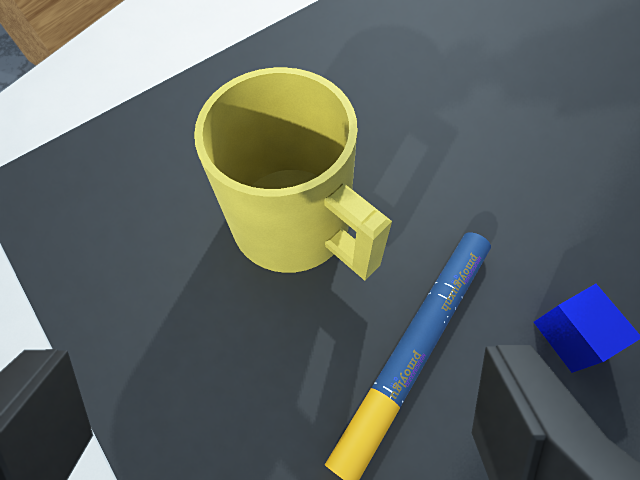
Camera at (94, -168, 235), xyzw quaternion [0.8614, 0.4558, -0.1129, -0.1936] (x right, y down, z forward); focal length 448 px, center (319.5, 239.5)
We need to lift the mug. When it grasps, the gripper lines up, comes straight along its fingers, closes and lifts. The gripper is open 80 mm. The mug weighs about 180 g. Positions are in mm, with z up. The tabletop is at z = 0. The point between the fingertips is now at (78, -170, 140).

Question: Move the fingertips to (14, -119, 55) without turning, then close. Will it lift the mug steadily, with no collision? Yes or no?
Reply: Yes

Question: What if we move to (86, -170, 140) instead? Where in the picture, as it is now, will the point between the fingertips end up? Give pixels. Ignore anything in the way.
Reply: (300, 427)

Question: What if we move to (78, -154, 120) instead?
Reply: (339, 366)

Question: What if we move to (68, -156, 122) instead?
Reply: (308, 334)
